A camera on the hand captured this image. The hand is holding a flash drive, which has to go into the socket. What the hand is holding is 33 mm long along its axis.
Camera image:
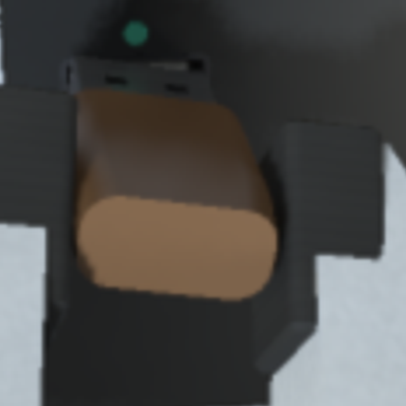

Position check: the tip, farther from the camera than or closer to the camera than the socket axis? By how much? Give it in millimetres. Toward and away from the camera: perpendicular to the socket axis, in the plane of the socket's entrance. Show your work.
Tip at (136, 87), socket at (135, 85)
Gap along the axis ≈ 0.6 mm
Pushed straight in, it lands at (135, 84)
Its miss has a component of 1.2 px closer to the camera
Scale that way ≈ 9.91 px/mm
Offset = 1.2 / 9.91 = 0.1 mm
Final answer: closer, 0.1 mm
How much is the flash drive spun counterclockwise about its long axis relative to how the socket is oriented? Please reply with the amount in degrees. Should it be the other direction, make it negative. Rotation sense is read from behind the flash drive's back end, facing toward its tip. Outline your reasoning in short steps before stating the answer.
Across its tip, its midline runs from (69, 78) to (201, 95)
Matched to the socket, that would run from (69, 89) to (202, 84)
So it's rolled about 10° clockwise
Final answer: -10
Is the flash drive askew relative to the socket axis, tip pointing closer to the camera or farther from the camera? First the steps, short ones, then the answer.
If it were straight, the flash drive would be seen about 27° from end-on
It's seen about 20° from end-on
Its back end leans 27 - 20 = 7° closer to the camera, so its tip points farther from the camera
Final answer: farther
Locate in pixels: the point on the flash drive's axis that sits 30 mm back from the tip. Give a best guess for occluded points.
(172, 229)
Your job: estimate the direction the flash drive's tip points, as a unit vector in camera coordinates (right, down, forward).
[-0.14, -0.38, 0.91]
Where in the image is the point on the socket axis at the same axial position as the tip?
(136, 88)
